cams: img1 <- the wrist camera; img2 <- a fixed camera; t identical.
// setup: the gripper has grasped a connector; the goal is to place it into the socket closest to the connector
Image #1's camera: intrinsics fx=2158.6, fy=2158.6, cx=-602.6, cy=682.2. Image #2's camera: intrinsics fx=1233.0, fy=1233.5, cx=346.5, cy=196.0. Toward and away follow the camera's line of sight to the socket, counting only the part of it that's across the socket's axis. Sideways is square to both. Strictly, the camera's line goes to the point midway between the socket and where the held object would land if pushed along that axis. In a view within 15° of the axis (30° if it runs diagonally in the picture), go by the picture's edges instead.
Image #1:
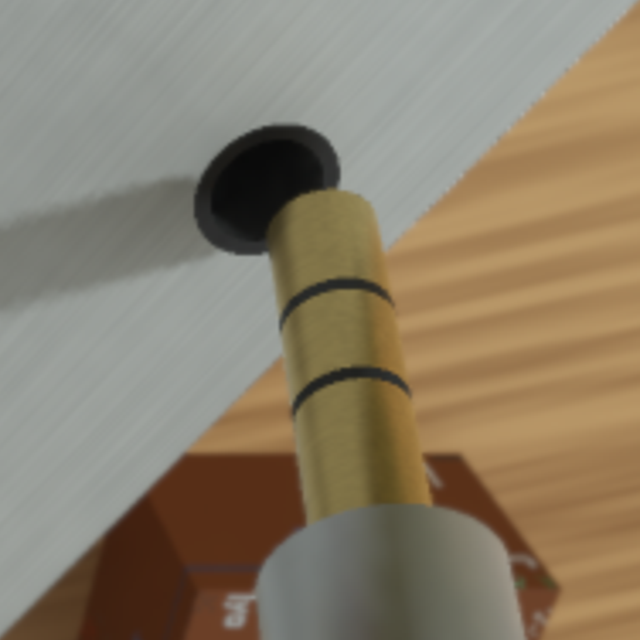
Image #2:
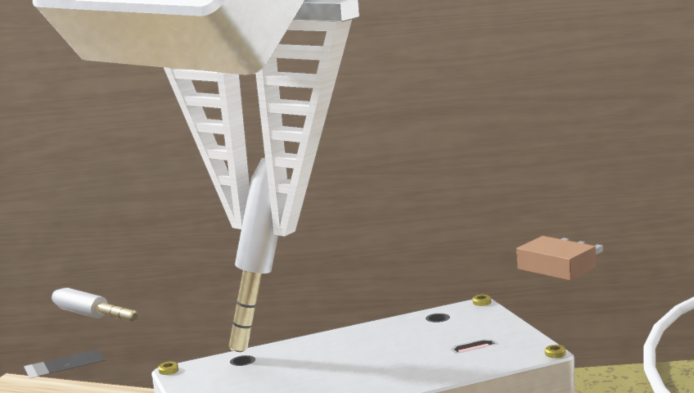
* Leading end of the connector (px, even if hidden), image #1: (320, 220)
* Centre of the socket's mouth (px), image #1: (266, 190)
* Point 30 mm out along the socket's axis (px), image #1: (458, 447)
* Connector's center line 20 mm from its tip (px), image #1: (358, 450)
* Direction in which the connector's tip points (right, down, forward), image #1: [0.15, -0.78, 0.61]
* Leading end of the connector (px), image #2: (237, 349)
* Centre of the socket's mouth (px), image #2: (242, 360)
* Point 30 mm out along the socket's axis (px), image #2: (233, 278)
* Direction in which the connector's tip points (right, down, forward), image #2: [-0.20, 0.96, 0.20]
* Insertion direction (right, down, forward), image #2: [0.08, 0.96, 0.28]
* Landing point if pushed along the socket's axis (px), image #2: (238, 358)
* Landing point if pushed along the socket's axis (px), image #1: (301, 196)

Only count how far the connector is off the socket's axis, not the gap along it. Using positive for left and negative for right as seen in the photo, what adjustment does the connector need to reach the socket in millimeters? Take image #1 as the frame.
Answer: +1.4 mm

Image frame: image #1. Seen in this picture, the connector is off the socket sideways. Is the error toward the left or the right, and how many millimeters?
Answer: Toward the right, 1.4 mm

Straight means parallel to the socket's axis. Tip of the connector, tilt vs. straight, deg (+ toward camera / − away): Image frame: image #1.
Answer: 3°

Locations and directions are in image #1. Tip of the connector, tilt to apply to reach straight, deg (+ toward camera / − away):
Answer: -3°

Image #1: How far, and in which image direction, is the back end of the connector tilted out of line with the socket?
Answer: 16° to the left

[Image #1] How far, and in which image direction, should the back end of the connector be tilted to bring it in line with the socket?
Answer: 16° to the right

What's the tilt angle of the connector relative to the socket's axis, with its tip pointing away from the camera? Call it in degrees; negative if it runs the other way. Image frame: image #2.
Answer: -2
